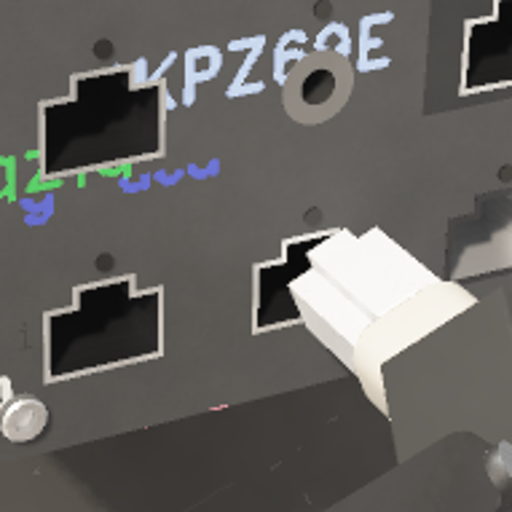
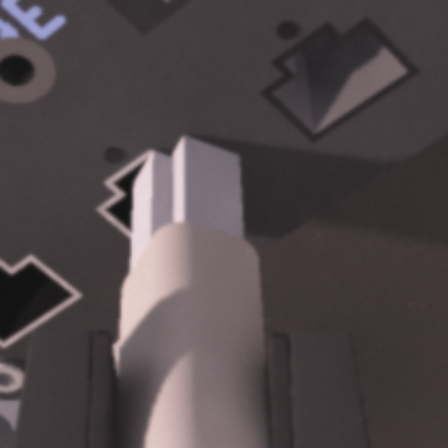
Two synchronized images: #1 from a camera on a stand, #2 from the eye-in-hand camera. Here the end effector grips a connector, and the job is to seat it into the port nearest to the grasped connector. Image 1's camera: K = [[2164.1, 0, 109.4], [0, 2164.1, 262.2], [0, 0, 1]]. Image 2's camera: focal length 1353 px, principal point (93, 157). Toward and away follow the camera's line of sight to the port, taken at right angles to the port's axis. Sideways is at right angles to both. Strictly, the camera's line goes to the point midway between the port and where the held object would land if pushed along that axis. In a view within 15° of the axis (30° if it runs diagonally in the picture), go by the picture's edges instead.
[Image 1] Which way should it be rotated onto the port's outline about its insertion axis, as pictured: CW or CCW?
CW
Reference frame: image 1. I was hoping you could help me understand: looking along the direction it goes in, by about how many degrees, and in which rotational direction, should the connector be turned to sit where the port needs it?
23° clockwise
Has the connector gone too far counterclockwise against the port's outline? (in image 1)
Yes
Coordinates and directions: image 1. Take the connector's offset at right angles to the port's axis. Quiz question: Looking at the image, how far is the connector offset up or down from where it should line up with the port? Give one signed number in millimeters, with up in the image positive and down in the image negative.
+3.1 mm
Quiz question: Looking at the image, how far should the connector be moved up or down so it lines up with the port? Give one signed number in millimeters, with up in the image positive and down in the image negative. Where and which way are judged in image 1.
-3.1 mm
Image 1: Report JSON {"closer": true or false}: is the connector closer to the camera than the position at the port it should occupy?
{"closer": false}
